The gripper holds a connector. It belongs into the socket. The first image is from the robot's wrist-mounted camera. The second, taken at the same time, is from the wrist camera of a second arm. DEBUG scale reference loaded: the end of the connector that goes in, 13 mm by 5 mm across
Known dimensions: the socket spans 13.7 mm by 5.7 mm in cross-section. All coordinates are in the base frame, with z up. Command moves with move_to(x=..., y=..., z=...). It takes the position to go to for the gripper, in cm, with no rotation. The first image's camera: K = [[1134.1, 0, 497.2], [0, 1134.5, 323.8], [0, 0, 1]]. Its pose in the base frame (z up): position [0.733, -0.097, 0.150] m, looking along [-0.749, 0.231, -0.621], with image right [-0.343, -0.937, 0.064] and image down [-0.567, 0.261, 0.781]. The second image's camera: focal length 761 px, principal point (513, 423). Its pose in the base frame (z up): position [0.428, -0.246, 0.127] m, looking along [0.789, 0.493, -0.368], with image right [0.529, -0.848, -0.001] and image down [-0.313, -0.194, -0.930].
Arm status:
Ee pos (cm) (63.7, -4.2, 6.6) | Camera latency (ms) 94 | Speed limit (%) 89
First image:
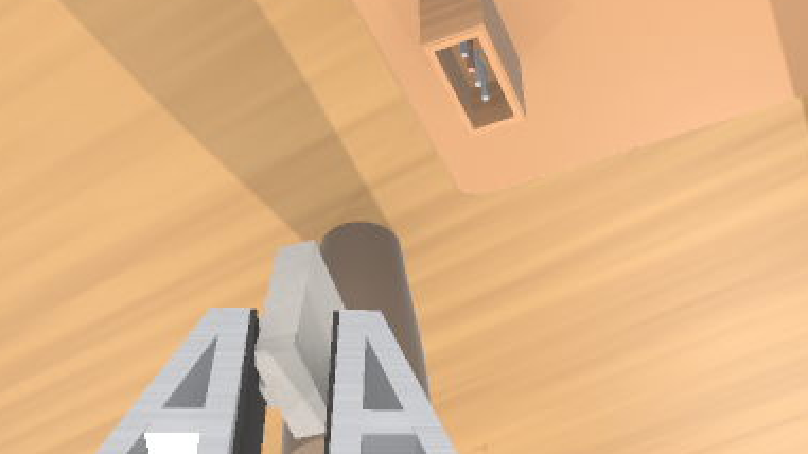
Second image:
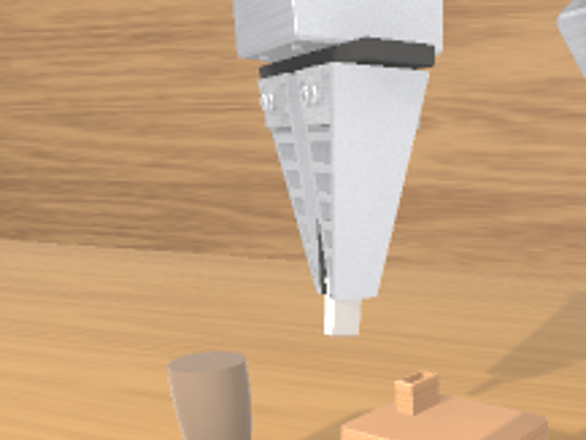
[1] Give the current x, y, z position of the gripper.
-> (63.7, -4.2, 6.6)

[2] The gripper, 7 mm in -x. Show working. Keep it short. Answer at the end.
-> Now at (63.7, -4.2, 6.6)
Move by (-0.7, 0.0, 0.0)
x: 63.7 - 0.7 = 63.0
y: -4.2 + 0.0 = -4.2
z: 6.6 + 0.0 = 6.6
Answer: move_to(x=63.0, y=-4.2, z=6.6)
